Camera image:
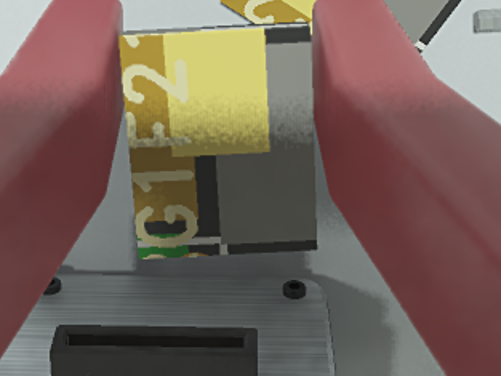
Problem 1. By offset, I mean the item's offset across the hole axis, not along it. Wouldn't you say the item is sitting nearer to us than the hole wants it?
No
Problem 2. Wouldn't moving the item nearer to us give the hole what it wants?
Yes
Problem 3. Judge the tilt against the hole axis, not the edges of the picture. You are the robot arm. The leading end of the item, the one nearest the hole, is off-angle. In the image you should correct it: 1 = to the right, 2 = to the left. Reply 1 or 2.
2
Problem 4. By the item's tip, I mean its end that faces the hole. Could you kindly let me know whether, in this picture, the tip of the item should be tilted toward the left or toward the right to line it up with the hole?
The tip should be tilted toward the left.
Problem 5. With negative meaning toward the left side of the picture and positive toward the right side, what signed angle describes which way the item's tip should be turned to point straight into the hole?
-3.2°
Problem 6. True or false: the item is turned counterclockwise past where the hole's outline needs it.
True
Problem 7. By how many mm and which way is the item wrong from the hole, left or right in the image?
10.1 mm right
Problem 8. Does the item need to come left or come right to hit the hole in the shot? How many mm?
Left, 10.1 mm
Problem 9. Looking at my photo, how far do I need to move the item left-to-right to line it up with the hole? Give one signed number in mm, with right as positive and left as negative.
-10.1 mm
